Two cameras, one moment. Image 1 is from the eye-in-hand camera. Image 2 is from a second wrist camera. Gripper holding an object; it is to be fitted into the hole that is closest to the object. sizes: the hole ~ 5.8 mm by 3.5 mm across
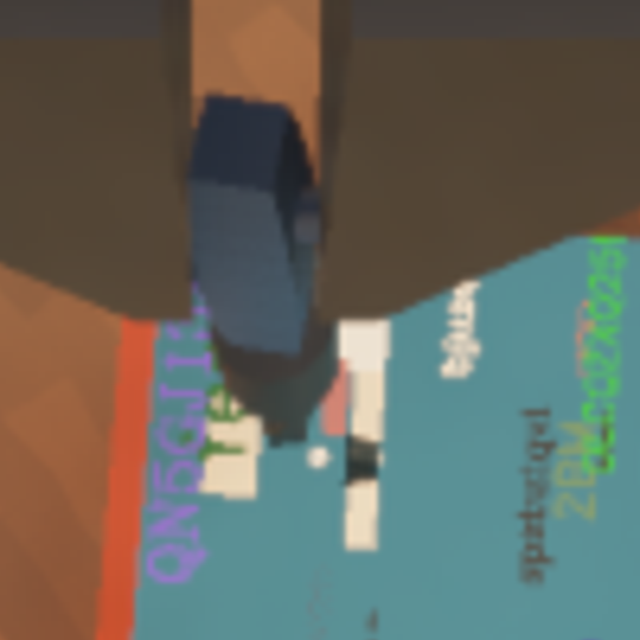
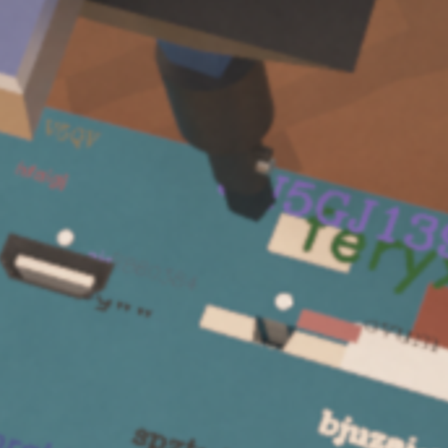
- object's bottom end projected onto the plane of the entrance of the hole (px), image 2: (268, 276)
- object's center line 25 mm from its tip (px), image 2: (217, 85)
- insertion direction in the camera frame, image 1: [0.00, 0.12, 0.99]
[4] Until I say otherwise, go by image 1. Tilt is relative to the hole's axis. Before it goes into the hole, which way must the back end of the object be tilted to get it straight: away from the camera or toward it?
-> The back end must be tilted 3° away from the camera.
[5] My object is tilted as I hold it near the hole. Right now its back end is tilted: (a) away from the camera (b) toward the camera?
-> b
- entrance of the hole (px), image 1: (361, 460)
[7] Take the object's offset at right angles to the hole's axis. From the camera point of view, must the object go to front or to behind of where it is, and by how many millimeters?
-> To behind, 3.5 mm
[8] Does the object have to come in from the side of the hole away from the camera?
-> No
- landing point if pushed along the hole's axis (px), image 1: (289, 485)
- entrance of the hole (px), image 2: (271, 333)
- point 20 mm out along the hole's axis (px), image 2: (253, 268)
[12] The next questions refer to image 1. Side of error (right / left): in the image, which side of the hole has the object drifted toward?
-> Left
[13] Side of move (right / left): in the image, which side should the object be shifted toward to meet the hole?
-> Right
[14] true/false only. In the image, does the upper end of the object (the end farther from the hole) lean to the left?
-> true
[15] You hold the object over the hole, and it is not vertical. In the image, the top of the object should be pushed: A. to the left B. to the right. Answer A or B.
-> B
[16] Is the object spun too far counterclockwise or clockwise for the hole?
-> Clockwise
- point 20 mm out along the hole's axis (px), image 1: (373, 394)
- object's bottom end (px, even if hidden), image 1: (292, 426)
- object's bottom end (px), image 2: (251, 211)
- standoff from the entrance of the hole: 18.7 mm
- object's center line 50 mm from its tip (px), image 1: (253, 222)
